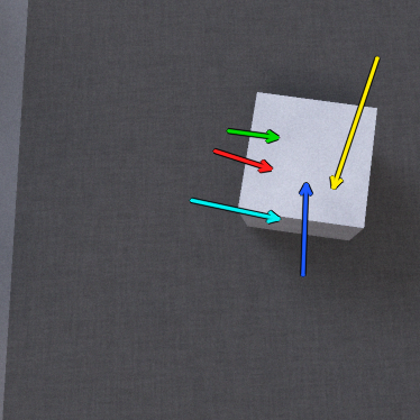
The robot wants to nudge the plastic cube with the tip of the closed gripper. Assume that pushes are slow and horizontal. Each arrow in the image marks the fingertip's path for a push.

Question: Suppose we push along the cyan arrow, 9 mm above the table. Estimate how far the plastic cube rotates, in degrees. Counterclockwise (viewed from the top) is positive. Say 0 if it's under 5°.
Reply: 23
